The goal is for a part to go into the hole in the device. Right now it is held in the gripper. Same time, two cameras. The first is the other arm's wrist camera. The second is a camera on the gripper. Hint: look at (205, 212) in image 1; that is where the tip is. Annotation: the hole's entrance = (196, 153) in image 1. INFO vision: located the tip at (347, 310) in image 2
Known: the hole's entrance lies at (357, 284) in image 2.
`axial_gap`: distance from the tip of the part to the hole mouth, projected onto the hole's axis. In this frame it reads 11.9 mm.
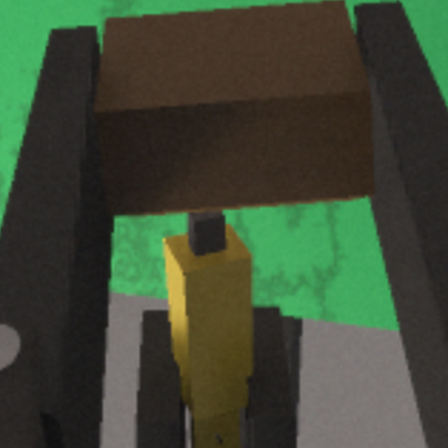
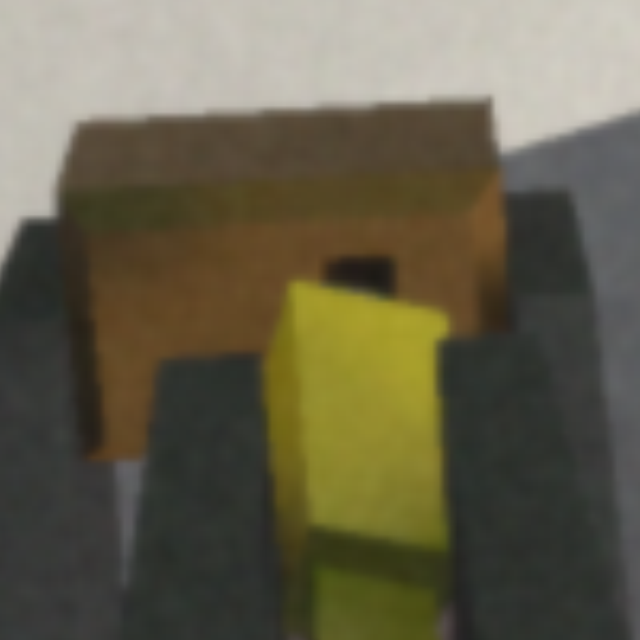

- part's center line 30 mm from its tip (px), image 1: (214, 416)
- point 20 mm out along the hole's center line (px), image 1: (209, 282)
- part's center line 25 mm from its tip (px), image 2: (367, 572)
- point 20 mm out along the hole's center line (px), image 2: (354, 422)
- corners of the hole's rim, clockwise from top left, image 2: (318, 259), (391, 256), (395, 308), (322, 312)
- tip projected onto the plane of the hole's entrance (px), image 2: (348, 235)
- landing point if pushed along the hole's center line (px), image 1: (198, 135)

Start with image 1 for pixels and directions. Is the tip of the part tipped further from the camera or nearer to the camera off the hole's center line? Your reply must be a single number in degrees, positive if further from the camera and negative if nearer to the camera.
+9

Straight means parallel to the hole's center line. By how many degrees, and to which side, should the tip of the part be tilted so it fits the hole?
3° to the left

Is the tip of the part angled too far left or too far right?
Too far right

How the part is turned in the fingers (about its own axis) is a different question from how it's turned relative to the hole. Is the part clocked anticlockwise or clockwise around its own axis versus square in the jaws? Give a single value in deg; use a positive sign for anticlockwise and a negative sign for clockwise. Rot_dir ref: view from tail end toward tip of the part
-19

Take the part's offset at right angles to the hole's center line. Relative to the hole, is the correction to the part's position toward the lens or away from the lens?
Toward the lens

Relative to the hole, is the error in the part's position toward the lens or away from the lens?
Away from the lens

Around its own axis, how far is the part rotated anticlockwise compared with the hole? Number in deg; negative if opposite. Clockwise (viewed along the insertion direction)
-19

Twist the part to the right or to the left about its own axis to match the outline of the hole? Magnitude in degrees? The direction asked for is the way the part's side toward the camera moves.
left, 19 deg

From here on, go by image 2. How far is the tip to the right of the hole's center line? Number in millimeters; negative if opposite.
-1

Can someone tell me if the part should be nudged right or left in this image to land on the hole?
It should be nudged right.
